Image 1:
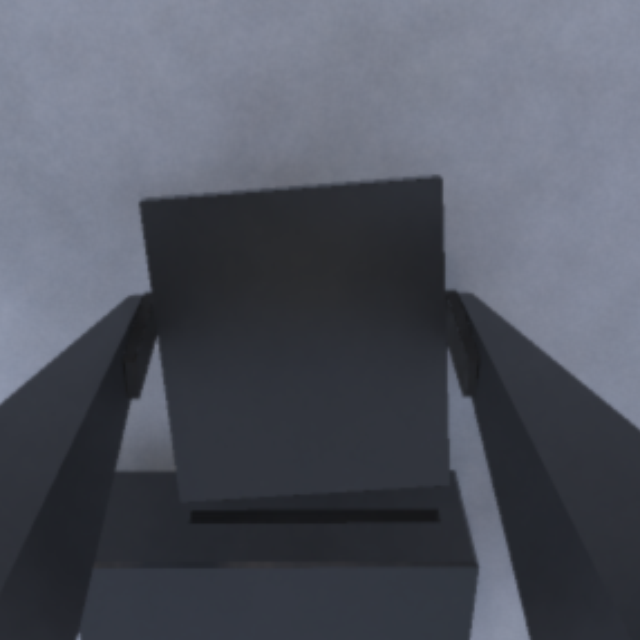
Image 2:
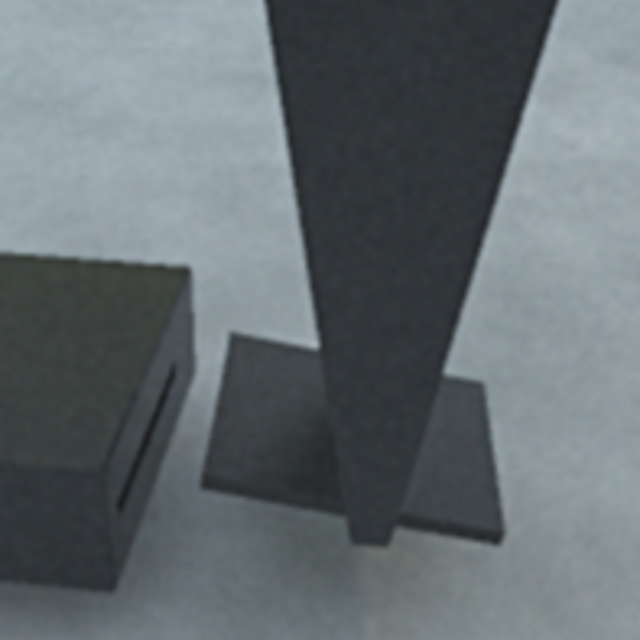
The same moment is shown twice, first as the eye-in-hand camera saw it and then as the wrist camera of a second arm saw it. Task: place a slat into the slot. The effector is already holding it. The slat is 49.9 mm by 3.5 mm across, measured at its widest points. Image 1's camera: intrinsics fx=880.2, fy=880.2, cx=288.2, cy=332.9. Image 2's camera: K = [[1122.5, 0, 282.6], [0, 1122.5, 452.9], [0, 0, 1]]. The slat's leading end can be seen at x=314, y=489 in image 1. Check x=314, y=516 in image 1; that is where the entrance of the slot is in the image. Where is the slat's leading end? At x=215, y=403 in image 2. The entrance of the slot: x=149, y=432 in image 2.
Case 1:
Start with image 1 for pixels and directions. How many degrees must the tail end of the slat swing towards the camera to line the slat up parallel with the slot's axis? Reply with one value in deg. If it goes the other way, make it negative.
10.2
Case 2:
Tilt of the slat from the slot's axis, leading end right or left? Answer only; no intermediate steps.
Right
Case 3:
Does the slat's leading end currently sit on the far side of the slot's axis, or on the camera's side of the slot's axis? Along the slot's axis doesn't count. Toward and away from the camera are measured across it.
Camera's side
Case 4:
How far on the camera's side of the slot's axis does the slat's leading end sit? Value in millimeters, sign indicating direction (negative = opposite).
9
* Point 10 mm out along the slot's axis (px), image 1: x=314, y=477
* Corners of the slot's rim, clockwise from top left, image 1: x=191, y=509, x=438, y=508, x=441, y=522, x=189, y=523
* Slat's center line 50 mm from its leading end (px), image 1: x=292, y=226
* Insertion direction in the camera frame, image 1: [0.01, 0.87, 0.49]
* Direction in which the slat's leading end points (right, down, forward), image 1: [0.08, 0.94, 0.33]
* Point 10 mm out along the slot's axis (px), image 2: x=197, y=437
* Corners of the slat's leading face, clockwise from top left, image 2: x=229, y=330, x=227, y=344, x=198, y=489, x=201, y=474
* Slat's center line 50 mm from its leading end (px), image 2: x=460, y=451
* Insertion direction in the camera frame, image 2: [-0.99, -0.09, 0.10]
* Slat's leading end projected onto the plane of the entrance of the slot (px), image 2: x=147, y=397
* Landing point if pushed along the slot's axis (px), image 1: x=314, y=545
